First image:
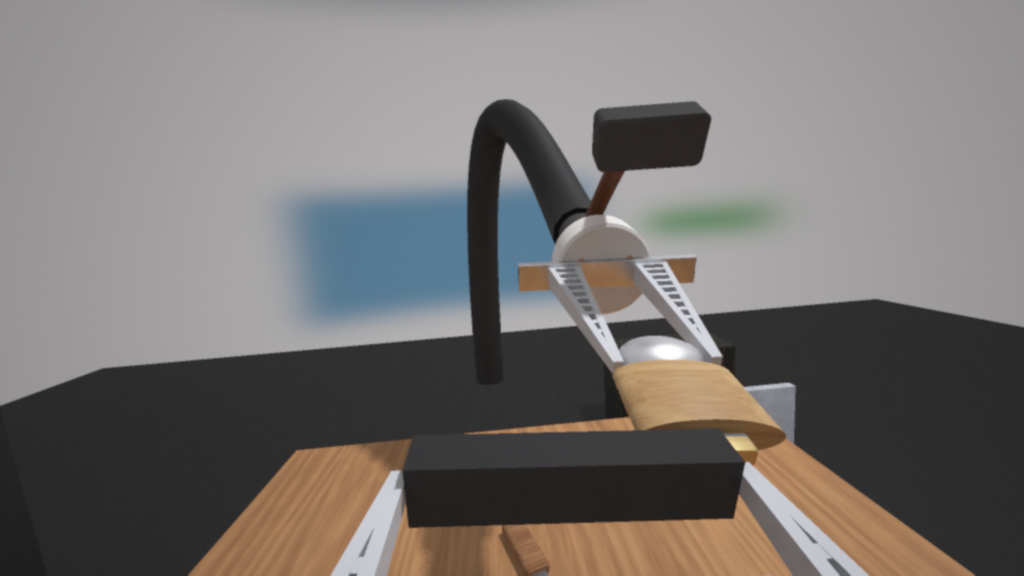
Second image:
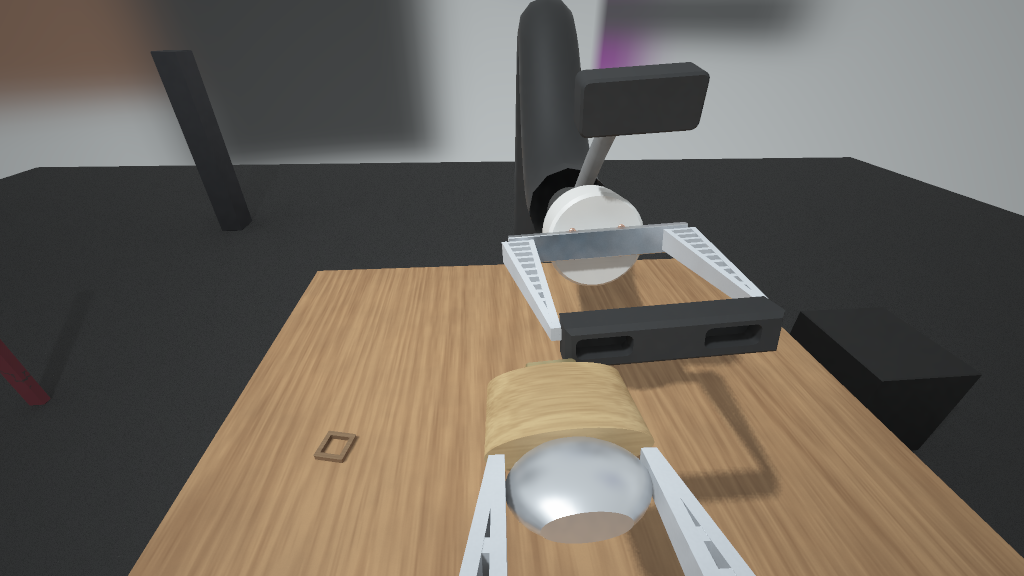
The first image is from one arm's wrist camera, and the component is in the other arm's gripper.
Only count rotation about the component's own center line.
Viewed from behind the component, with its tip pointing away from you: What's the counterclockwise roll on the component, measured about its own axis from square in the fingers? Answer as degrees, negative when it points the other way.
4
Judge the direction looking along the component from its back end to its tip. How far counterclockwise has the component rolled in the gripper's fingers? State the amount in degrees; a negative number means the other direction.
4
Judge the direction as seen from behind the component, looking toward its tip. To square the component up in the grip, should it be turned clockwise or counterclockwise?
Clockwise
